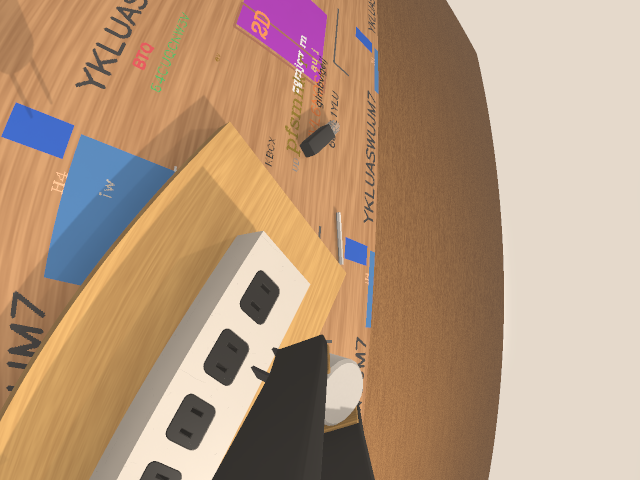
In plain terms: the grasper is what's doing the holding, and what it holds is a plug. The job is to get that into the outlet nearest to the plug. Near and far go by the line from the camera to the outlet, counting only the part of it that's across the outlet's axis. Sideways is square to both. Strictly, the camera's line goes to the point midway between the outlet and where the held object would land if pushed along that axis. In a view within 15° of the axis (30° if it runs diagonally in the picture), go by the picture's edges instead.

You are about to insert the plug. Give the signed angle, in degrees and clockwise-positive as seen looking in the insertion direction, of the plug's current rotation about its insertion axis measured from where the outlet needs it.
+19°
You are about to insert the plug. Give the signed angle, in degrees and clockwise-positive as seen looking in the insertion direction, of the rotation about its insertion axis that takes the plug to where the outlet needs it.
-19°
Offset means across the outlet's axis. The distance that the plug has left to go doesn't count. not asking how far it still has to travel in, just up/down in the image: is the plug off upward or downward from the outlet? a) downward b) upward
b
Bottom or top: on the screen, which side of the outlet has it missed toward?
top
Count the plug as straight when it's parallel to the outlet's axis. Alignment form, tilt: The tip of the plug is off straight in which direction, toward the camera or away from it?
The tip is off straight by 2° away from the camera.
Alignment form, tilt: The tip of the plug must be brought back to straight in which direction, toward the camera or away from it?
The tip must be brought back 2° toward the camera.
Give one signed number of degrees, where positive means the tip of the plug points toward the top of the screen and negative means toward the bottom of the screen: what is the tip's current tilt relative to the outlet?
8
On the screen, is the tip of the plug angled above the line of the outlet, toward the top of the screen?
Yes
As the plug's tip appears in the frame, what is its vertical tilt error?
Tip tilted up
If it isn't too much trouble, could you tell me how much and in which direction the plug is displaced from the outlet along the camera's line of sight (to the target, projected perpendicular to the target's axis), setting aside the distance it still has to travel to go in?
9.7 mm toward the camera
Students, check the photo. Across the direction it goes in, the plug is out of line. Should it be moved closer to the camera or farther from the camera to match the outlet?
Farther
